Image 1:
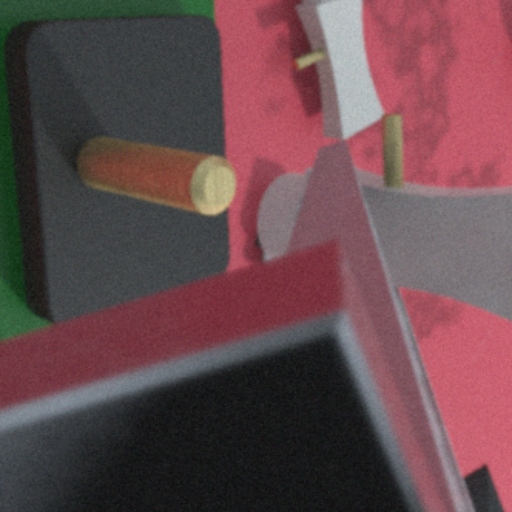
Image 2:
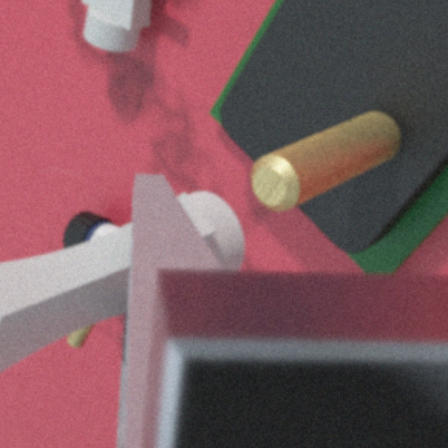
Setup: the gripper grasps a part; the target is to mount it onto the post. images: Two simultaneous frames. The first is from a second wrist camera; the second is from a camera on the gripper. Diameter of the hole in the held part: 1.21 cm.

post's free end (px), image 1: (219,186)
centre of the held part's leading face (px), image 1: (288,218)
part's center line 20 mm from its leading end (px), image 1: (383,231)
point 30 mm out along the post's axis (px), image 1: (335,210)
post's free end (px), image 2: (269,186)
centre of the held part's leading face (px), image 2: (211,235)
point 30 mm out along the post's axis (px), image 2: (163,234)
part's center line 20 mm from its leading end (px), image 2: (123,271)
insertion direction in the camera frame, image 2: [0.68, -0.28, 0.67]
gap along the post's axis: 23.1 mm
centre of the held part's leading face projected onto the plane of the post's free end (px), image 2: (289,197)
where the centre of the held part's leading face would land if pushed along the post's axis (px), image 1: (201,199)
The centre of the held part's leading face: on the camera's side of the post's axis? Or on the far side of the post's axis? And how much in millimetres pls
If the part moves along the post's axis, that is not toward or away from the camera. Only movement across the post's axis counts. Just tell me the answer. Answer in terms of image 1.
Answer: camera's side, 3.8 mm
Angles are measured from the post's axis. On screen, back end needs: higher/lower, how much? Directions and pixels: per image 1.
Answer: Lower, 3.3°
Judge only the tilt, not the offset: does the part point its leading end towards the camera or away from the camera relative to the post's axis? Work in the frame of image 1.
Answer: towards
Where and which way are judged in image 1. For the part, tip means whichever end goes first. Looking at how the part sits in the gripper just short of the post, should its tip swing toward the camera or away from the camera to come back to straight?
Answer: Its tip should swing 3.2° away from the camera.
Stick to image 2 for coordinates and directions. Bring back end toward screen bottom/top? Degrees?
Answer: Toward screen bottom, 3.0°
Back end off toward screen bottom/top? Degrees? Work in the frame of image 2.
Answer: Toward screen top, 3.0°
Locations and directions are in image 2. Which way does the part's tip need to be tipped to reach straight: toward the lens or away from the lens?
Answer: Away from the lens, by 3.5°.
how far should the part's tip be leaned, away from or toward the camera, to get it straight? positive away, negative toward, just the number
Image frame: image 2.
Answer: +3.5°
